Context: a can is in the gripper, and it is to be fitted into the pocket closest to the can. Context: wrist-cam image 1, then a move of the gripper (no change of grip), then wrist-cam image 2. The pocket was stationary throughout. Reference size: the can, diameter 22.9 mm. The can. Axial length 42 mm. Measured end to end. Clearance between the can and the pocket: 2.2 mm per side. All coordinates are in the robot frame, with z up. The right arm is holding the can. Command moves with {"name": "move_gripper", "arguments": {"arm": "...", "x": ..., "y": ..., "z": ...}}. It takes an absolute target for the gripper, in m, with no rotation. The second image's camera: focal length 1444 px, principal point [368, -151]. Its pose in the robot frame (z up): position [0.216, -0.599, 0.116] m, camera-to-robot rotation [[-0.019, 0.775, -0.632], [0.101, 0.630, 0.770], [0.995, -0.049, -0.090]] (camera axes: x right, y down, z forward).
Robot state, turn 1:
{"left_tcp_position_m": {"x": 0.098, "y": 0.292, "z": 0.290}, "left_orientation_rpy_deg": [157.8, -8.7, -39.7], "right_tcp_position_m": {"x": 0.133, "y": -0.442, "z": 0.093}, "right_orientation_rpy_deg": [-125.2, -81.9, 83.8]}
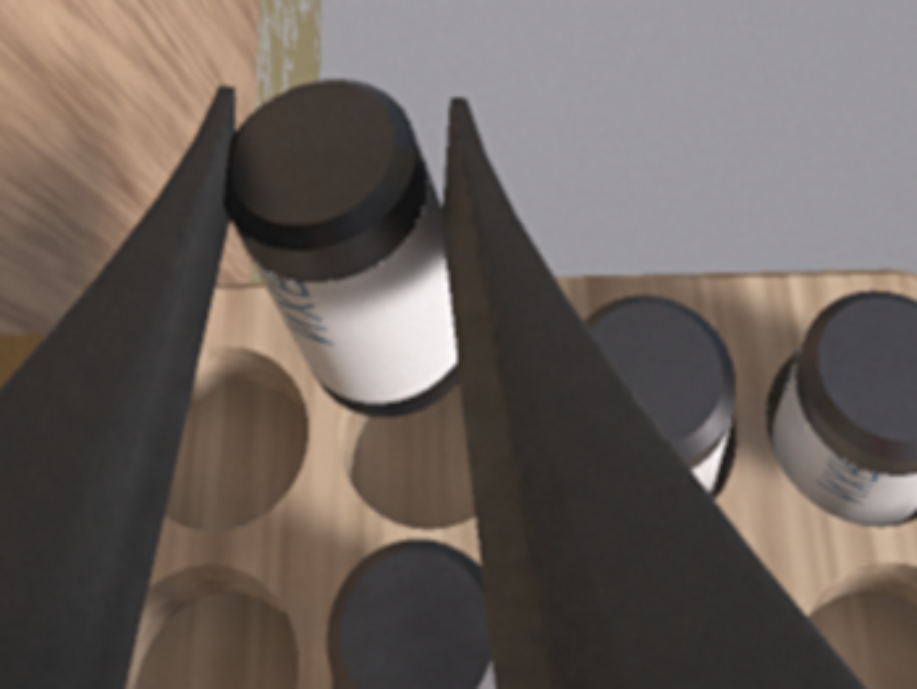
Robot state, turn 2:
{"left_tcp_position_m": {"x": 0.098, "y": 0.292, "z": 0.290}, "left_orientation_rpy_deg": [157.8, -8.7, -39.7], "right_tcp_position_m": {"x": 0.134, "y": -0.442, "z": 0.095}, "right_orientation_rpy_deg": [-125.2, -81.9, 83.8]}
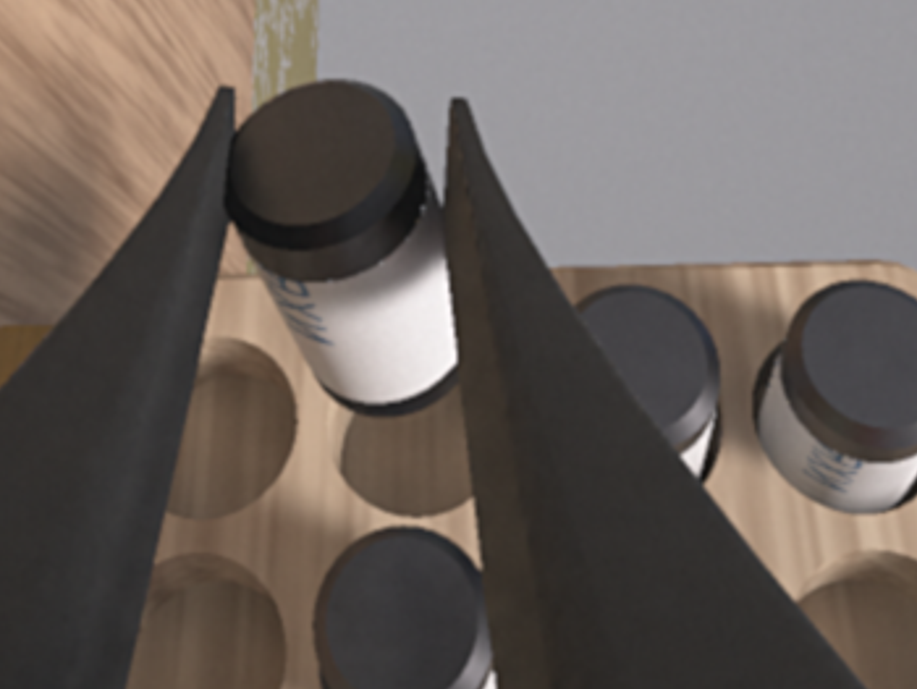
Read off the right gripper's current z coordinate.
0.095

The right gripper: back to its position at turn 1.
{"name": "move_gripper", "arguments": {"arm": "right", "x": 0.133, "y": -0.442, "z": 0.093}}
